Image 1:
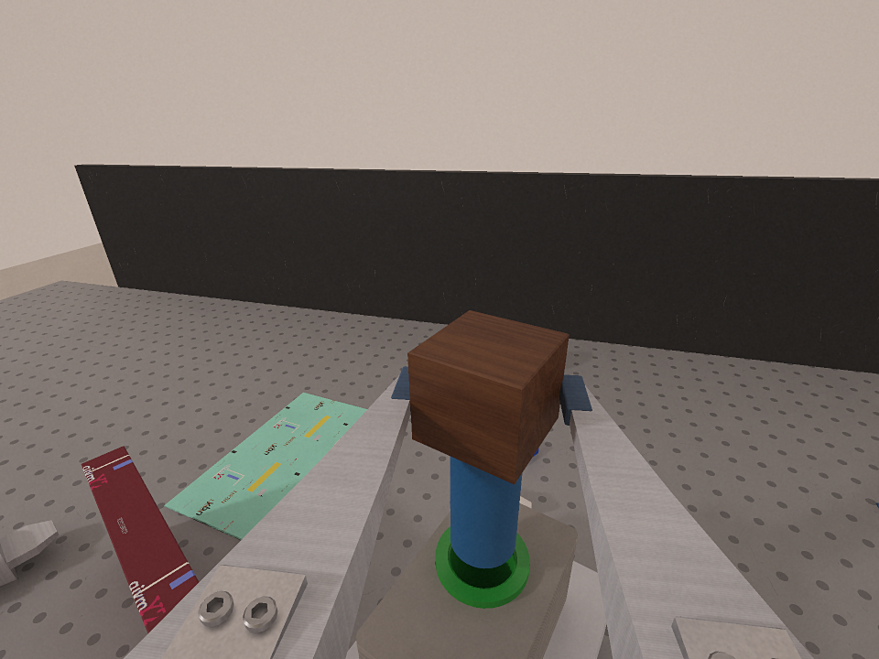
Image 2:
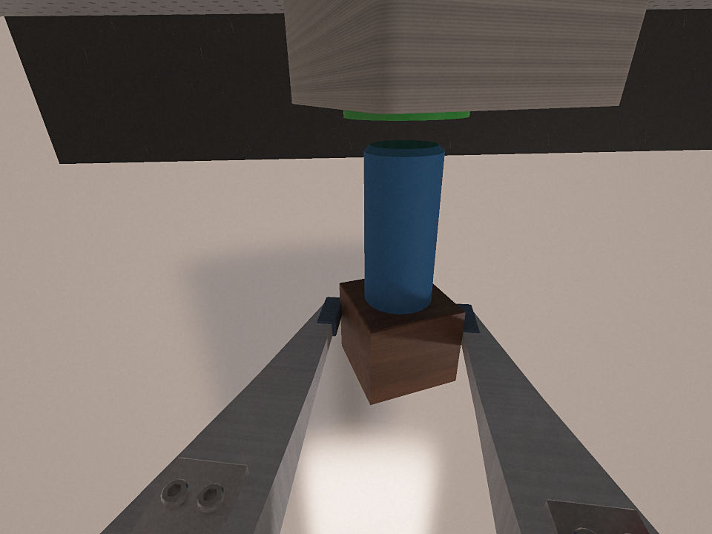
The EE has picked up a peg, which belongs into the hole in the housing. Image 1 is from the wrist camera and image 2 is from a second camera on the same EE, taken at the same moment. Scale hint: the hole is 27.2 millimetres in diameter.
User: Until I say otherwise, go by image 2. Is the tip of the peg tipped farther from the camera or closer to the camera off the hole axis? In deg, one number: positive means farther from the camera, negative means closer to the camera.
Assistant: 0.0
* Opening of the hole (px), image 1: (482, 555)
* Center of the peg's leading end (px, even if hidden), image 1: (482, 541)
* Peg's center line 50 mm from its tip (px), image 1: (486, 447)
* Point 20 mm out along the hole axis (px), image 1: (483, 522)
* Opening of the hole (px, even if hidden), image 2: (405, 116)
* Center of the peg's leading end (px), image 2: (404, 144)
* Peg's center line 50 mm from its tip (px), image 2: (398, 277)
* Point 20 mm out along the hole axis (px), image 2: (402, 179)
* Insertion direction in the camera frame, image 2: [-0.02, -0.90, -0.44]
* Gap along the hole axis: 8.5 mm
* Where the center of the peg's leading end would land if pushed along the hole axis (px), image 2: (405, 116)
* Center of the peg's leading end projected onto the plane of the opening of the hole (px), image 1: (482, 555)
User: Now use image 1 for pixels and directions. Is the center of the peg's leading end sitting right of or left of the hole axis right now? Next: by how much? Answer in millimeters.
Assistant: 0.0 mm
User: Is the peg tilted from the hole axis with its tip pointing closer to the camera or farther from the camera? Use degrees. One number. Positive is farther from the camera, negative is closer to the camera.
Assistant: 0.0
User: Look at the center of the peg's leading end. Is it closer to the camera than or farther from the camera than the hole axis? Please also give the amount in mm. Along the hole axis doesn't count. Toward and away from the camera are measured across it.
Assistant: 0.0 mm
